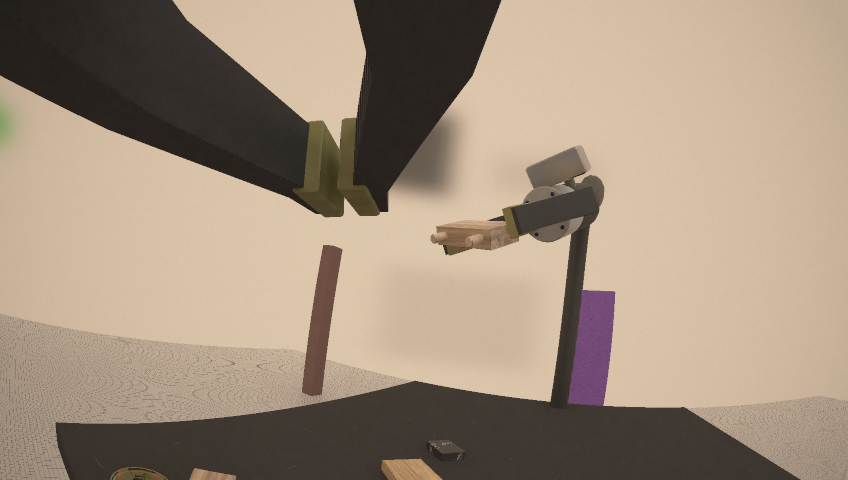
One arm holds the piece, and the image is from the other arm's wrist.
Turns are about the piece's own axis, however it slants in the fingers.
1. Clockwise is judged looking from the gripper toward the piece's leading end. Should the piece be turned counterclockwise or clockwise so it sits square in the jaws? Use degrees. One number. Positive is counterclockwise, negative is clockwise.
-16
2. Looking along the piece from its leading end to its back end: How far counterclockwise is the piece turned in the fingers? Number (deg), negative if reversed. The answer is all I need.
-16
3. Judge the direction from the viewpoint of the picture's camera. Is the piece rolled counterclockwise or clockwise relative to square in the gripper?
clockwise
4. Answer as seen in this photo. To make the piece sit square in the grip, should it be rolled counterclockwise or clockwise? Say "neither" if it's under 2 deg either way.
counterclockwise
